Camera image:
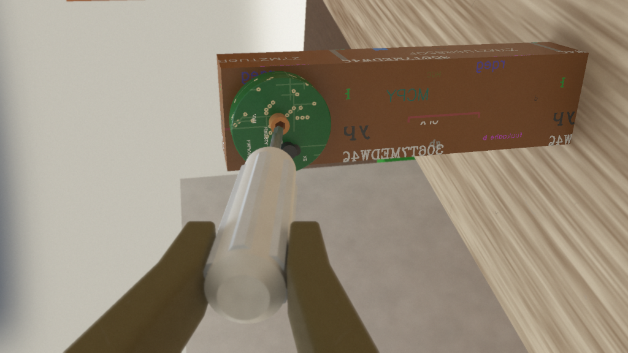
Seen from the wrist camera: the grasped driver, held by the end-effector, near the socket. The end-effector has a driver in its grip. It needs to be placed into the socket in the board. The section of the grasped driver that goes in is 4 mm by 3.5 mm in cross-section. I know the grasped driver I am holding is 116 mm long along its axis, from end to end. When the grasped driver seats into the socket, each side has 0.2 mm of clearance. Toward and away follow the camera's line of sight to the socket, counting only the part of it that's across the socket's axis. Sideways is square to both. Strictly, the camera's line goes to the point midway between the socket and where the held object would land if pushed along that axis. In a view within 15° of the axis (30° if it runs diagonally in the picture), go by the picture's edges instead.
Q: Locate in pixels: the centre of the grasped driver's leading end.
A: (278, 130)

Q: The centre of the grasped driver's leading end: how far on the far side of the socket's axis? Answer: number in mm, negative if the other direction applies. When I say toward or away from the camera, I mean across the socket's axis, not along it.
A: -1.5

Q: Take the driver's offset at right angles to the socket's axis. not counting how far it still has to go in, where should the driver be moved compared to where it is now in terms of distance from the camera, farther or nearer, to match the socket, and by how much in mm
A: farther, 1.5 mm

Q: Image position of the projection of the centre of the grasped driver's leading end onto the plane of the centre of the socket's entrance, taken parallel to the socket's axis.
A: (275, 124)

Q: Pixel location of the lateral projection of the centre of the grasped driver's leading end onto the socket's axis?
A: (283, 132)

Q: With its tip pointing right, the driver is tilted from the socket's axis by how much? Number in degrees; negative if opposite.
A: 10.4

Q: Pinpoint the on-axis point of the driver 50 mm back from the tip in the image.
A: (269, 176)

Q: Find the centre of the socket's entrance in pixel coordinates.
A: (280, 126)

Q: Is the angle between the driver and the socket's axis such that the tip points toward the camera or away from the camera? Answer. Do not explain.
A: Away
